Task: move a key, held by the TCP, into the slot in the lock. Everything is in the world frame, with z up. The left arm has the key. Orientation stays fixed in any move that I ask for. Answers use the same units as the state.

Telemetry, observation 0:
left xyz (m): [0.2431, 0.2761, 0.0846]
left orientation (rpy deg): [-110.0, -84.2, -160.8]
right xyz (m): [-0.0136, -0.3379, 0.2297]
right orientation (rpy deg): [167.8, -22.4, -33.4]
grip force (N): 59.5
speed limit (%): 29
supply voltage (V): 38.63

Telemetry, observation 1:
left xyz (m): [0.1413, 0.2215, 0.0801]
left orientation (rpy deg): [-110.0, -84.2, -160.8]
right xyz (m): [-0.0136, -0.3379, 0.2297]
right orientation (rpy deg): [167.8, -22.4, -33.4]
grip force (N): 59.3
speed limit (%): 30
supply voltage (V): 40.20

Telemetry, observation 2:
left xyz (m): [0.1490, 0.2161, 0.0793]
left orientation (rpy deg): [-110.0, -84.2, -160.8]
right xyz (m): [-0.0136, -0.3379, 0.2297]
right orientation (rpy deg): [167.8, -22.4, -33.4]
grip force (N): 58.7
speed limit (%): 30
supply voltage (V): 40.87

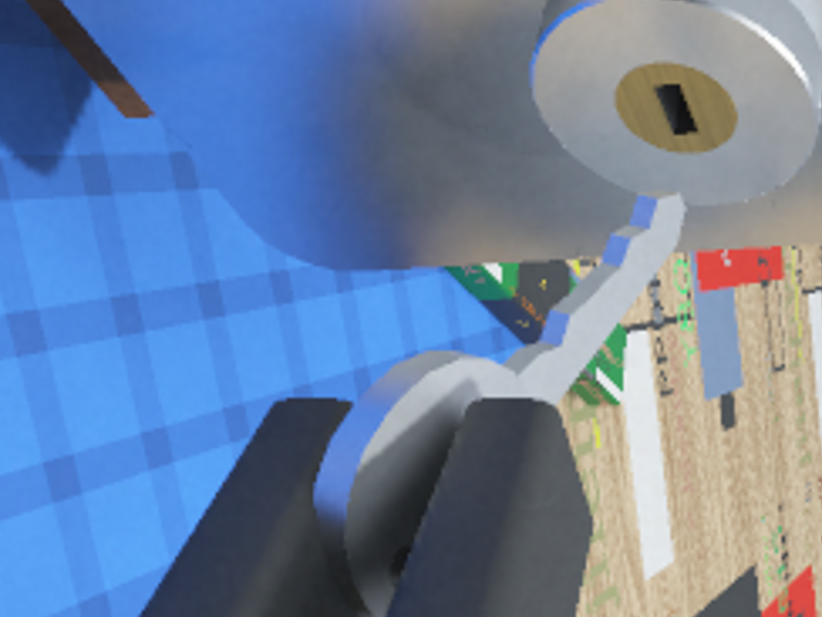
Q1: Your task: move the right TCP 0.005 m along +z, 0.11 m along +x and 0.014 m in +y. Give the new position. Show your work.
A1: Now at [-0.0136, -0.3379, 0.2297]
Move by [0.1100, 0.0140, 0.0050]
x: -0.0136 + 0.1100 = 0.0964
y: -0.3379 + 0.0140 = -0.3239
z: 0.2297 + 0.0050 = 0.2347
Answer: [0.0964, -0.3239, 0.2347]

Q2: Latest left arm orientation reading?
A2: [-110.0, -84.2, -160.8]
